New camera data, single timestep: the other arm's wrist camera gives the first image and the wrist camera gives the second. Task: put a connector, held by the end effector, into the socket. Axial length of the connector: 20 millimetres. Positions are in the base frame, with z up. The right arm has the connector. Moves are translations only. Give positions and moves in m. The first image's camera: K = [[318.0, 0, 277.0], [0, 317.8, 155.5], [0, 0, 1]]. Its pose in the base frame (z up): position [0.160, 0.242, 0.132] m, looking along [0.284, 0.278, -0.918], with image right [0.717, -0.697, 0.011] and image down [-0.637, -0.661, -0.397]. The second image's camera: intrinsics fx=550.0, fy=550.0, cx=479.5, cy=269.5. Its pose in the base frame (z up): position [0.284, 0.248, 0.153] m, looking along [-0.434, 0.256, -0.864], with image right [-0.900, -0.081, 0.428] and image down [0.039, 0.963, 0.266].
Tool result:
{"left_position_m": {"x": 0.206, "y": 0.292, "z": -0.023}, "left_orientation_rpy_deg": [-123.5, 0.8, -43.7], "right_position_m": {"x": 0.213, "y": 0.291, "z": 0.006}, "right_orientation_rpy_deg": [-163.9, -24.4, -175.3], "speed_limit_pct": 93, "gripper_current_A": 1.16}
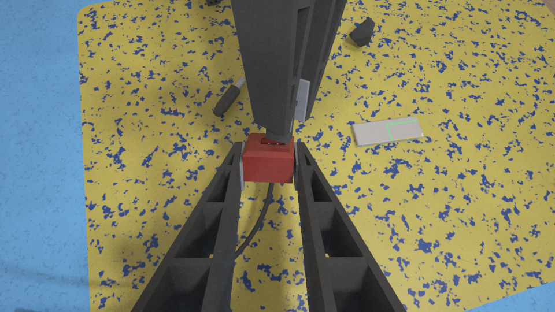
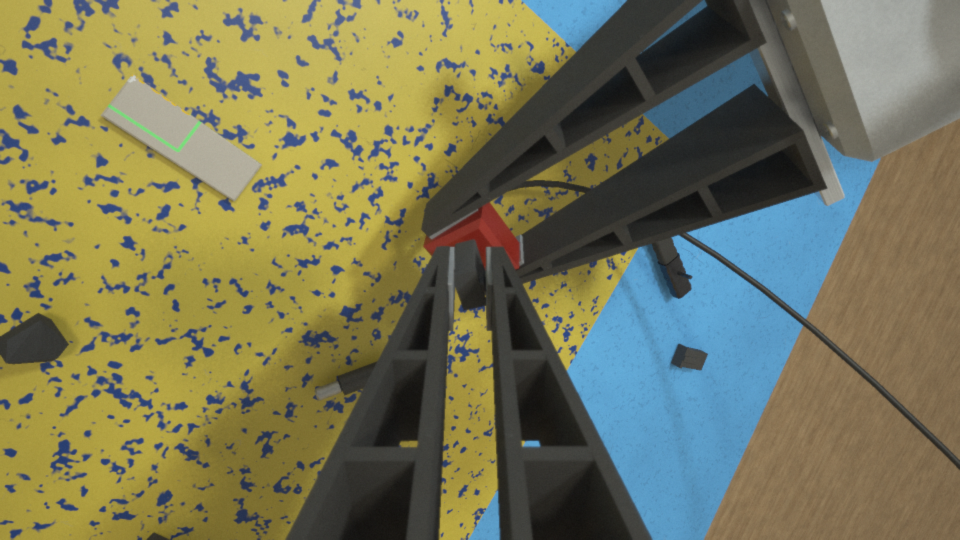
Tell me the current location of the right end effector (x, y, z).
{"x": 0.213, "y": 0.291, "z": 0.006}

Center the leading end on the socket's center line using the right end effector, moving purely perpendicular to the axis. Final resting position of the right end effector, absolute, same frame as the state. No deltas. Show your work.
Now at {"x": 0.213, "y": 0.291, "z": 0.006}
Move by {"x": 0.000, "y": 0.004, "z": -0.002}
x: 0.213 + 0.000 = 0.213
y: 0.291 + 0.004 = 0.295
z: 0.006 - 0.002 = 0.004
Answer: {"x": 0.213, "y": 0.295, "z": 0.004}
